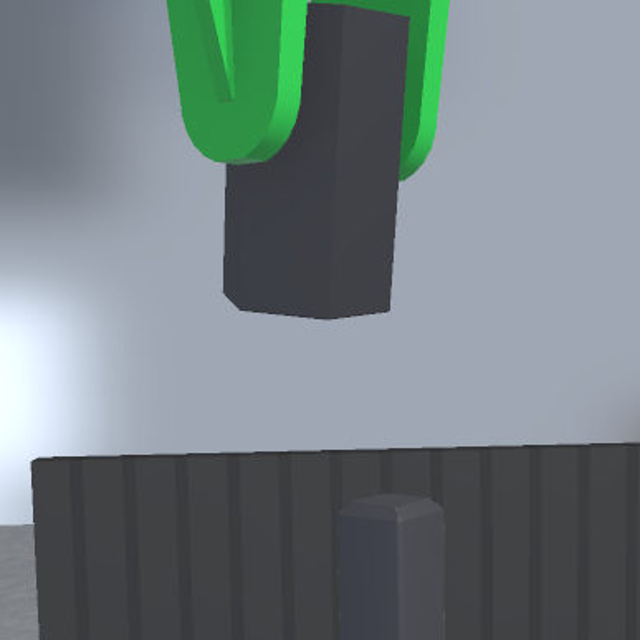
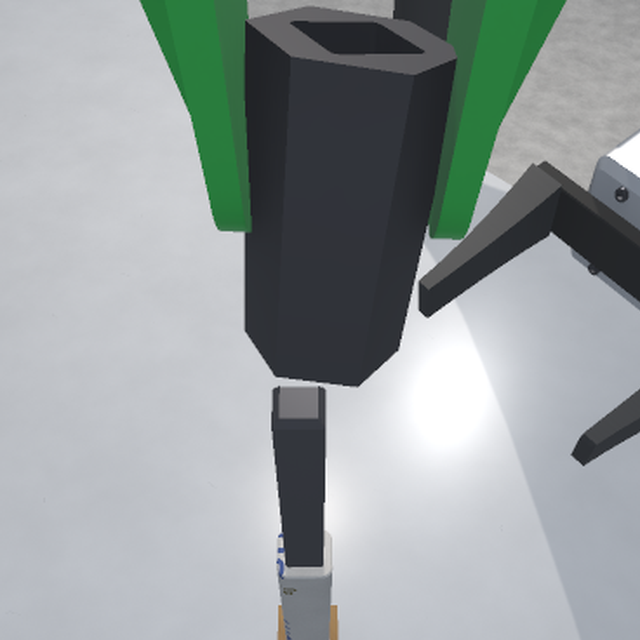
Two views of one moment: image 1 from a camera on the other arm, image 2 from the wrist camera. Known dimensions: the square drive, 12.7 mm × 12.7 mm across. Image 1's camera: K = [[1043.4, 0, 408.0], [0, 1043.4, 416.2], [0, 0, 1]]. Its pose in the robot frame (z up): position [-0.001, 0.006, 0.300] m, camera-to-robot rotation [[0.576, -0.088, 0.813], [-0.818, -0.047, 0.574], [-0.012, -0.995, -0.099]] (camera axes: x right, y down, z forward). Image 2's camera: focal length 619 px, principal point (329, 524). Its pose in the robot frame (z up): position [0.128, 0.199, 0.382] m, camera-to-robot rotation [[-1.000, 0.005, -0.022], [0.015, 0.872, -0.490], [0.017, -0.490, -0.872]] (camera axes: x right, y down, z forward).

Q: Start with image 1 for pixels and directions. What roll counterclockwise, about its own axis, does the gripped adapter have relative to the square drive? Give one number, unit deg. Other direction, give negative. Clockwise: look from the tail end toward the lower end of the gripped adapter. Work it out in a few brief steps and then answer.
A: Across its lower end, its midline runs from (227, 295) to (384, 311)
Matched to the square drive, that would run from (246, 291) to (369, 316)
So it's rolled about 25° counterclockwise
Final answer: 25

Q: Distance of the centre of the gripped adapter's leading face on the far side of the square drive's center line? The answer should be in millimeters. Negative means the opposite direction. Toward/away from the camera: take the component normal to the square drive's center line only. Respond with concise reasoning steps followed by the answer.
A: Image 1: lower end at (305, 303), square drive at (390, 499)
Image 2: lower end at (321, 341), square drive at (298, 402)
Let g be the gap along the axis, d the offset away from image 1's camera, and s the offset to the right in image 1
s ≈ -13.1 mm
In image 1 it looks 31.5 mm out along the axis: 0.98 g + 0.18 d + 0.01 s = 31.5
In image 2 it looks 4.5 mm across the axis (right is positive): -0.81 d - 0.59 s = 4.5
Solving: g = 31.5 mm, d = 4.0 mm
Final answer: 4.0

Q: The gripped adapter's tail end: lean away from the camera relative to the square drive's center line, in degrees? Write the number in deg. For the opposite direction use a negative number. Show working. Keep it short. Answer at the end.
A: If it were straight, the gripped adapter would be seen about 91° from end-on
It's seen about 80° from end-on
Its tail end leans 91 - 80 = 11° towards the camera, so its lower end points away from the camera
Final answer: -11

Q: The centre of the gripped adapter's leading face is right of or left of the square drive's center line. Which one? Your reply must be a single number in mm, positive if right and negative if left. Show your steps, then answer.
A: Lower end at (305, 303), square drive at (390, 499)
Gap along the axis ≈ 31.4 mm
Pushed straight on, it lands at (309, 497)
Its miss has a component of 81.2 px left
Scale that way ≈ 6.2 px/mm
Offset = 81.2 / 6.2 = 13.1 mm
Final answer: -13.1
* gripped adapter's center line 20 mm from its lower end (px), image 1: (311, 175)
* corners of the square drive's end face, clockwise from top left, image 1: (344, 501), (383, 492), (436, 497), (398, 508)
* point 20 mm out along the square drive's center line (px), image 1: (388, 374)
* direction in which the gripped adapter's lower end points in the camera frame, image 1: [-0.07, 0.96, 0.27]
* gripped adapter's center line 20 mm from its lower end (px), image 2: (334, 229)
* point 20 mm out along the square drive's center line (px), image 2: (296, 337)
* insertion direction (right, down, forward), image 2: [-0.02, 0.49, 0.87]
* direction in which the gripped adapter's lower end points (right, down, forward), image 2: [-0.11, 0.63, 0.77]
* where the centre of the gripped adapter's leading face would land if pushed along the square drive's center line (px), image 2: (320, 447)

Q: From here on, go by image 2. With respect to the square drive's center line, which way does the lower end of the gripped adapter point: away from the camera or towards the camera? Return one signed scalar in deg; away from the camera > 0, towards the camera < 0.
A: -10

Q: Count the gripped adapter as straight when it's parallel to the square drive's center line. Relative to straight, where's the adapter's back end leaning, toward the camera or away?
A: It's leaning away from the camera.
